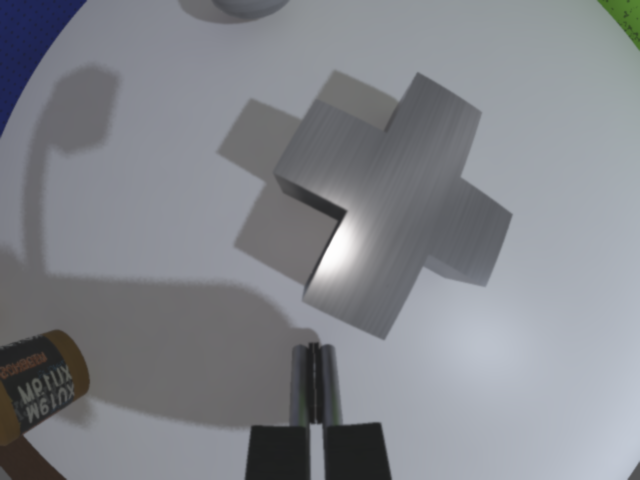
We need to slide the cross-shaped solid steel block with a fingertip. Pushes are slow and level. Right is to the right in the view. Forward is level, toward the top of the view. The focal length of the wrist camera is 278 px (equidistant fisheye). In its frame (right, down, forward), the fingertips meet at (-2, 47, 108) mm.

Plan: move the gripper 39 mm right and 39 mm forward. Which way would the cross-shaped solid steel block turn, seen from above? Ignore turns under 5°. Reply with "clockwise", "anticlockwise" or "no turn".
anticlockwise

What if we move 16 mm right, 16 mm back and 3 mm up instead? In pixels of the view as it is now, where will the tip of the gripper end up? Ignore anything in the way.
(352, 388)

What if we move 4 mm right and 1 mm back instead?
(324, 356)
